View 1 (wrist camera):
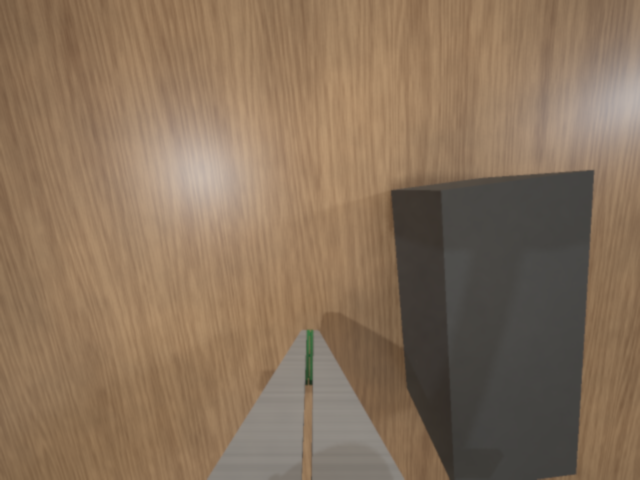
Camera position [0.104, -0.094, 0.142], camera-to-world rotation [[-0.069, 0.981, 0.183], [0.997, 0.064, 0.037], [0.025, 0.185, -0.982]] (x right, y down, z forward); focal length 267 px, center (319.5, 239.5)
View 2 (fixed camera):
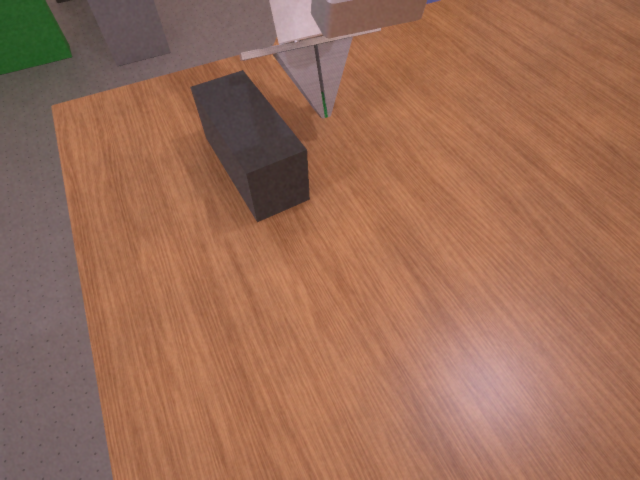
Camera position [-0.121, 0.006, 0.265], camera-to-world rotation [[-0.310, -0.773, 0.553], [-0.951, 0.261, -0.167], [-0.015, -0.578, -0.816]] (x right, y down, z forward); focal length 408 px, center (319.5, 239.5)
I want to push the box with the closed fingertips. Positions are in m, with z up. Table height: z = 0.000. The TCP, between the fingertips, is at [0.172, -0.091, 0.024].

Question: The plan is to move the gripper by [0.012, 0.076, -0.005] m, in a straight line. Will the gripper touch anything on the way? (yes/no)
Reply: yes

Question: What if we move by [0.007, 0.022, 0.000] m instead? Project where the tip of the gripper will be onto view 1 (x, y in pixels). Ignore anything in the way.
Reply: [354, 348]
